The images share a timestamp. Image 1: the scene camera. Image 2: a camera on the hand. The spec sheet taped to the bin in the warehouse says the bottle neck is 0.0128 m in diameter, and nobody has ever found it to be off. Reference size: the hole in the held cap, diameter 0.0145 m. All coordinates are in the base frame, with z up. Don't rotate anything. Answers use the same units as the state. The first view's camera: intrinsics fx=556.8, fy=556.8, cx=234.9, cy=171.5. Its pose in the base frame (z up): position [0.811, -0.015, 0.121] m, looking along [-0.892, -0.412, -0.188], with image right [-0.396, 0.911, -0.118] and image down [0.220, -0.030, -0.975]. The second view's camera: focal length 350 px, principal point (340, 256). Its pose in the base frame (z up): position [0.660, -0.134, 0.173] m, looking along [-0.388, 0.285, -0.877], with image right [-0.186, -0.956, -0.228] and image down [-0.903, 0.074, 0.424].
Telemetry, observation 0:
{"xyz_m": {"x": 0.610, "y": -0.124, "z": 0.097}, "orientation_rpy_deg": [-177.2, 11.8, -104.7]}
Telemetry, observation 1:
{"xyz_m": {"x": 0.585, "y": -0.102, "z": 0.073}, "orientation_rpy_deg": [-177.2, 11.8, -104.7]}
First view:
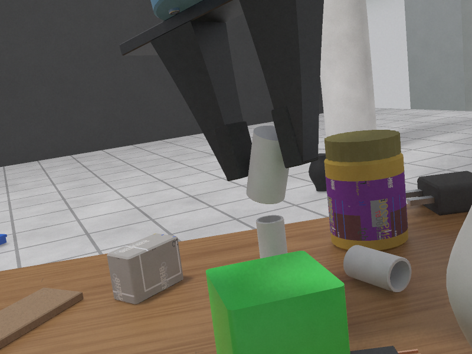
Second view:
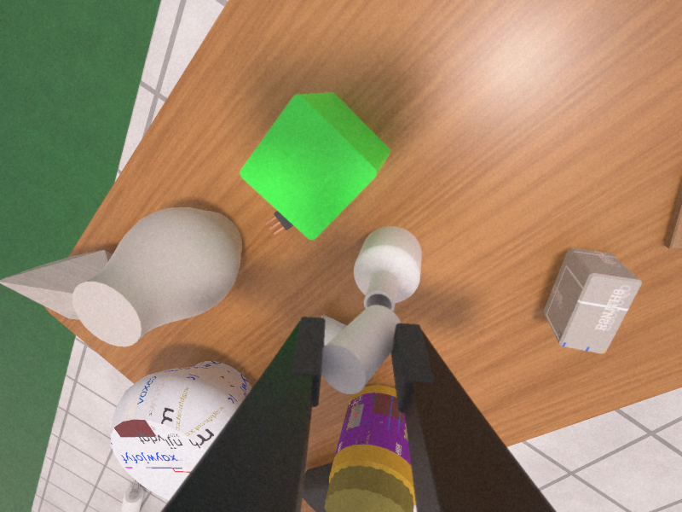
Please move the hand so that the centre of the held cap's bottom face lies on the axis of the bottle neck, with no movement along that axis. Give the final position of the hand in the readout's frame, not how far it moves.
{"x": 0.588, "y": -0.100, "z": 0.073}

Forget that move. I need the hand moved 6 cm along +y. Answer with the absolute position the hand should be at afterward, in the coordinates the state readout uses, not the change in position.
{"x": 0.585, "y": -0.042, "z": 0.073}

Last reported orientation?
[-177.2, 11.8, -104.7]

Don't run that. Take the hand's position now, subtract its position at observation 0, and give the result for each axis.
{"x": -0.025, "y": 0.022, "z": -0.024}
